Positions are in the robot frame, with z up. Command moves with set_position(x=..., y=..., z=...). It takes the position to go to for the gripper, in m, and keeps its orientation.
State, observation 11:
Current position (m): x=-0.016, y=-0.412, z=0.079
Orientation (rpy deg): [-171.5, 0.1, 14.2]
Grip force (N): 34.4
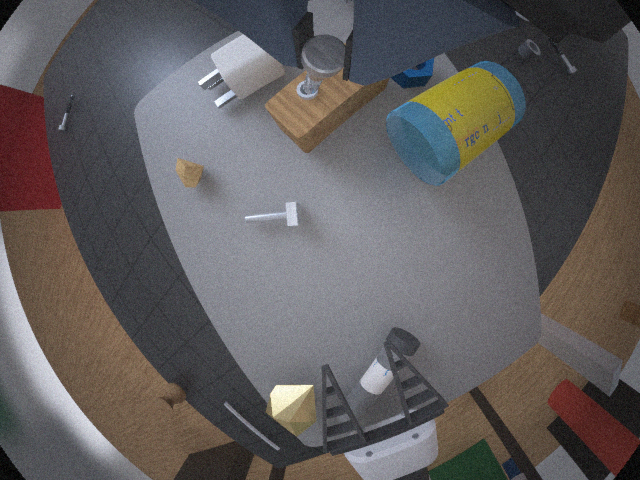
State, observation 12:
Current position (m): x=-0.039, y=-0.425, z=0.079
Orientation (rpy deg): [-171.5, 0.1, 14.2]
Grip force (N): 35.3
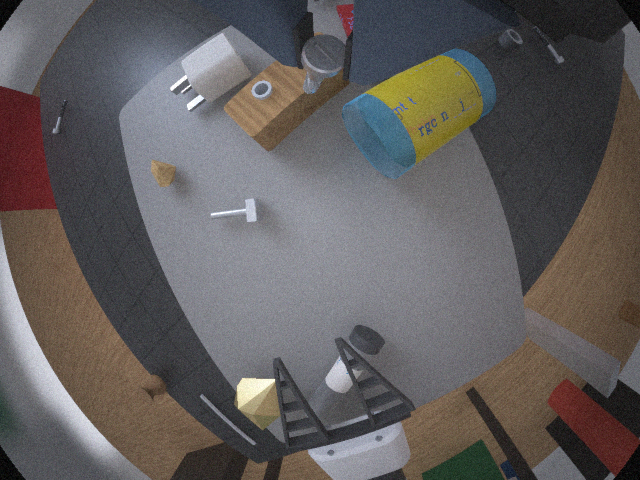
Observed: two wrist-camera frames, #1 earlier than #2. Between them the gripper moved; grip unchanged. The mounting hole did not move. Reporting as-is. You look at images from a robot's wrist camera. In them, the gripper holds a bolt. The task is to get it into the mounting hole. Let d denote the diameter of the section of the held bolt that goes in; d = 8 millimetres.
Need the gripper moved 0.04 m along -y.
set_position(x=-0.039, y=-0.465, z=0.079)
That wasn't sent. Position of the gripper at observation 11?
x=-0.016, y=-0.412, z=0.079
